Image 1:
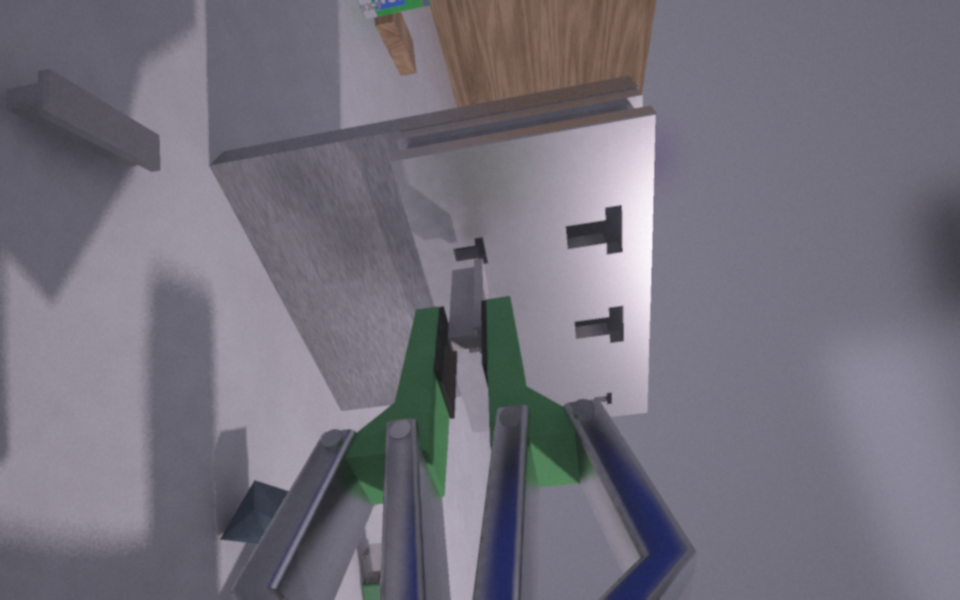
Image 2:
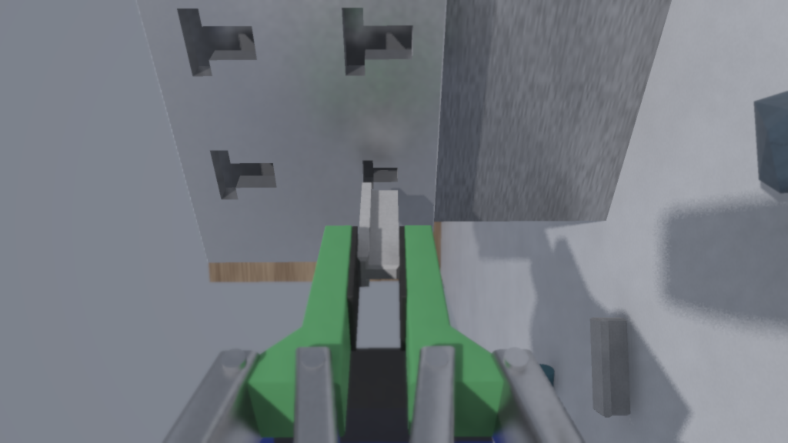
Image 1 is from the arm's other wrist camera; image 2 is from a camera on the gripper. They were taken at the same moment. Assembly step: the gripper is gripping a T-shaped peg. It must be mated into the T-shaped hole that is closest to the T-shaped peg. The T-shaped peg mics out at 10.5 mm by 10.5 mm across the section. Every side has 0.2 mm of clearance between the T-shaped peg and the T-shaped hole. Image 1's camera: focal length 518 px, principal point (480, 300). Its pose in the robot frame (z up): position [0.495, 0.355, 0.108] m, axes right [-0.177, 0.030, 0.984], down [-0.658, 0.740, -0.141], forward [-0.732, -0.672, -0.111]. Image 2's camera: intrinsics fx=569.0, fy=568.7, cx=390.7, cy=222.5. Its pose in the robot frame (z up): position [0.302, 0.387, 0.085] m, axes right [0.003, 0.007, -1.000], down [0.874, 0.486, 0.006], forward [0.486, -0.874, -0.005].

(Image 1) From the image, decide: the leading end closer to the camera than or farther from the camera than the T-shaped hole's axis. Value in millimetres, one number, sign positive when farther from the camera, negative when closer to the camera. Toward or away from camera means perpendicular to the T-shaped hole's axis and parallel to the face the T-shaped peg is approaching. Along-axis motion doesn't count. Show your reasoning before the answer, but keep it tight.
Image 1: leading end at (469, 272), T-shaped hole at (469, 252)
Image 2: leading end at (380, 195), T-shaped hole at (380, 174)
Let g be the gap along the axis, d the offset away from image 1's camera, and s the offset to the right in image 1
s ≈ 0.0 mm
In image 1 it looks 6.4 mm out along the axis: 0.55 g + 0.84 d = 6.4
In image 2 it looks 6.2 mm out along the axis: 0.56 g - 0.82 d - 0.16 s = 6.2
Solving: g = 11.3 mm, d = 0.2 mm
Final answer: 0.2
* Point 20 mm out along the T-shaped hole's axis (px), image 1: (469, 287)
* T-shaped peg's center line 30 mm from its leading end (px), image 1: (468, 334)
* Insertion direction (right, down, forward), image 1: [0.00, -0.62, 0.78]
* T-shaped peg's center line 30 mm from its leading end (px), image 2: (378, 263)
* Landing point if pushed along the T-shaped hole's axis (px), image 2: (380, 174)
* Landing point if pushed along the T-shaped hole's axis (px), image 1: (470, 253)
